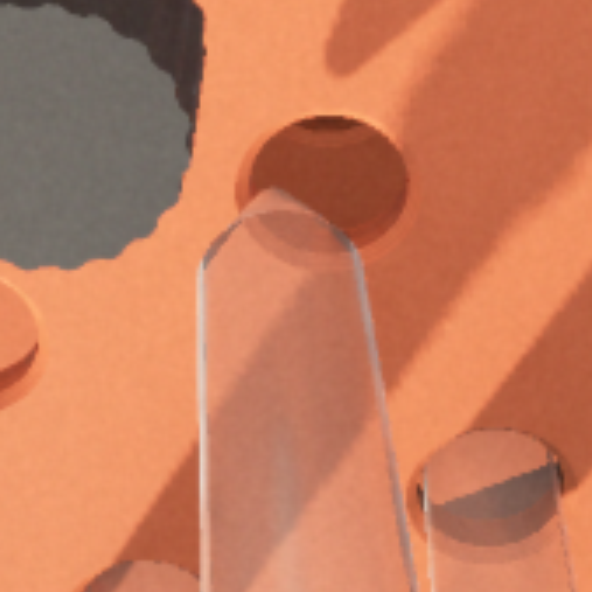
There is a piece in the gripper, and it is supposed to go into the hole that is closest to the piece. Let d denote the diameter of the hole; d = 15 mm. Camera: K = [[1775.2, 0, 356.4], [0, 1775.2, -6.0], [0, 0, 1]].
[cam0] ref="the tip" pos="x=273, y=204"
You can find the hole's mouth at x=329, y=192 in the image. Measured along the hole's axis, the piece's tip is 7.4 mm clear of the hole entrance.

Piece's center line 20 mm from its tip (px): x=285, y=337
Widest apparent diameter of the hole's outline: 161 px
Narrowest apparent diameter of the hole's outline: 139 px
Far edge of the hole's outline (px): x=327, y=261
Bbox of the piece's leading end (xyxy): [254, 188, 292, 221]
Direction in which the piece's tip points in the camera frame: [-0.09, -0.41, 0.91]
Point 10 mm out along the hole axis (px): x=329, y=250
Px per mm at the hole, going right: 10.8
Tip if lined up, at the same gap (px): x=329, y=234
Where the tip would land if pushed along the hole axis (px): x=275, y=163
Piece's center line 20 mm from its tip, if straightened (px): x=266, y=337
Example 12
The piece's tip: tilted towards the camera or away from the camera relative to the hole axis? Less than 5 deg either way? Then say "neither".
neither
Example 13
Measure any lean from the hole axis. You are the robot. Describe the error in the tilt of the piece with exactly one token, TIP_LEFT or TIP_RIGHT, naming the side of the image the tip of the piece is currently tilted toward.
TIP_LEFT
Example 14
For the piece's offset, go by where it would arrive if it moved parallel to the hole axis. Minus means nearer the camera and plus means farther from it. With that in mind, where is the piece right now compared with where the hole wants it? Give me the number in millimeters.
-3.0 mm
